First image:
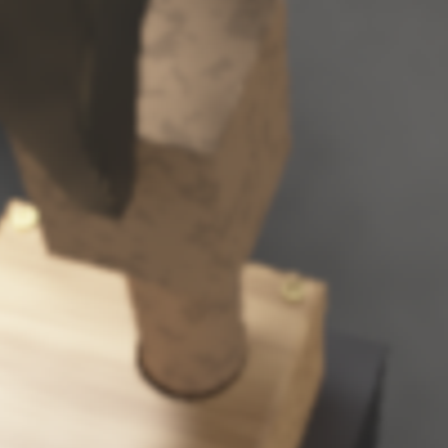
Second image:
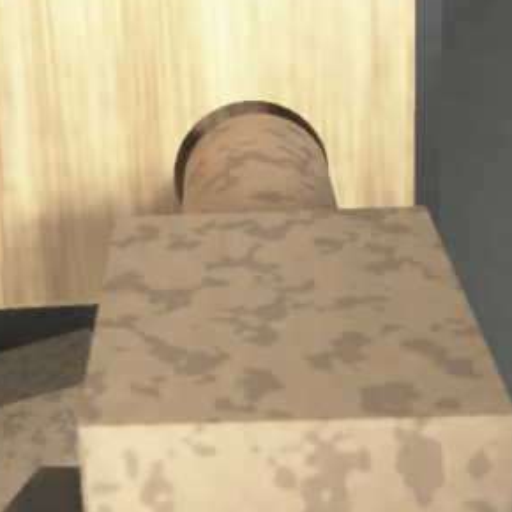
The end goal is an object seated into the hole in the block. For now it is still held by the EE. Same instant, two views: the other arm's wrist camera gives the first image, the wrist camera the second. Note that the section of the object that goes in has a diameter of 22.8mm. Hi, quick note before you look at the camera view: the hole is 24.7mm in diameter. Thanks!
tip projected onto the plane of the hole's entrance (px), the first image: [194, 349]
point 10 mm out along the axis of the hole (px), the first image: [187, 327]
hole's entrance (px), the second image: [251, 174]
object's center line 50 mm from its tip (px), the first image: [173, 216]
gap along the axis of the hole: 2 mm
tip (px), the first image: [194, 345]
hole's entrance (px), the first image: [190, 351]
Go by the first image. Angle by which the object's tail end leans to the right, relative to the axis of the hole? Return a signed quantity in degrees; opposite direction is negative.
-1
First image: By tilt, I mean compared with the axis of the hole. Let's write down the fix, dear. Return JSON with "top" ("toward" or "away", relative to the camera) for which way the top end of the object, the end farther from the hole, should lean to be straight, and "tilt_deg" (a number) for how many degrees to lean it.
{"top": "away", "tilt_deg": 2}
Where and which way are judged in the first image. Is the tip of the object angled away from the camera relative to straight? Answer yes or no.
yes
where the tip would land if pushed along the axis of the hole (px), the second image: [255, 177]
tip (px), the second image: [256, 182]
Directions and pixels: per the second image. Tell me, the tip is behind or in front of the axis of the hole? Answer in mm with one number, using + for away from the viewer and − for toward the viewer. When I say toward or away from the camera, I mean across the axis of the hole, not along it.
1
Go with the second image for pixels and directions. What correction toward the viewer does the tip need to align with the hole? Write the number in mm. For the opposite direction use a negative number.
1
